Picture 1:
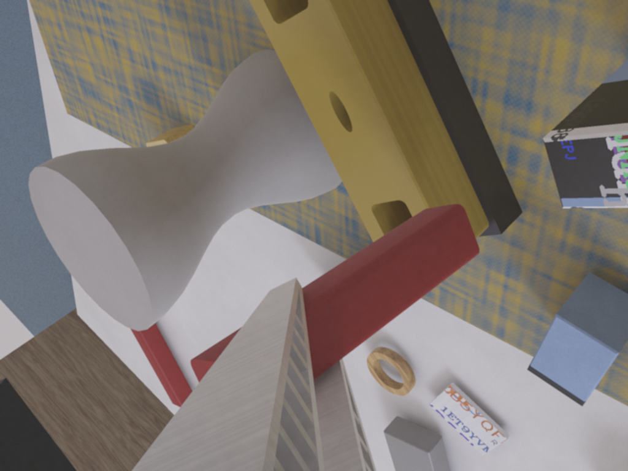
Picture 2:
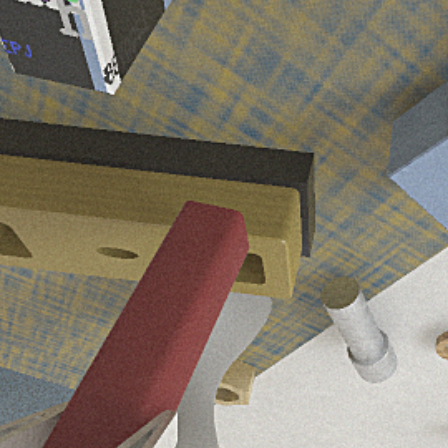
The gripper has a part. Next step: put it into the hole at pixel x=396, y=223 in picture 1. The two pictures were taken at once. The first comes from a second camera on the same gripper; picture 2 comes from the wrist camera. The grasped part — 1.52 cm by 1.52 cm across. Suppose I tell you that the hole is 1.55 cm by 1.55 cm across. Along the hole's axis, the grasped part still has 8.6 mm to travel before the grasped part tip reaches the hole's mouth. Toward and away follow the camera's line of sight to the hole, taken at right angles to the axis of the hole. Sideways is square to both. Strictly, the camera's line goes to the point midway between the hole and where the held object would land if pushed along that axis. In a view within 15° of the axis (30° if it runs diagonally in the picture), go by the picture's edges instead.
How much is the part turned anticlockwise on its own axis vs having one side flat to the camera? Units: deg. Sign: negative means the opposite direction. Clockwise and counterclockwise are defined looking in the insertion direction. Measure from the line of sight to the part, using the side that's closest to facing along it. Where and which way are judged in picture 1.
-21
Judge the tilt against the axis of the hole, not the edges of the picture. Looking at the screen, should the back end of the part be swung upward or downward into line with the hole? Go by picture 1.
downward
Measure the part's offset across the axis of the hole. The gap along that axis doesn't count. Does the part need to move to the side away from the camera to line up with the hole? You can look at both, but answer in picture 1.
Yes
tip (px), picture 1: [450, 231]
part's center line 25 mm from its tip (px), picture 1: [391, 273]
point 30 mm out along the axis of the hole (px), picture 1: [334, 277]
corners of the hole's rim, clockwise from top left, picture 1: [368, 205], [403, 199], [425, 243], [390, 247]
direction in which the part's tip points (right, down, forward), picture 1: [0.70, -0.41, 0.58]
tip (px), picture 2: [218, 226]
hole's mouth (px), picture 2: [239, 267]
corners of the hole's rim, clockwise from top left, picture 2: [209, 248], [261, 254], [266, 285], [219, 279]
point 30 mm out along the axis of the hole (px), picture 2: [214, 352]
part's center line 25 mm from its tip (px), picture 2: [177, 306]
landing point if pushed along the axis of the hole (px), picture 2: [226, 202]
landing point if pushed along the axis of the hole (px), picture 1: [467, 215]
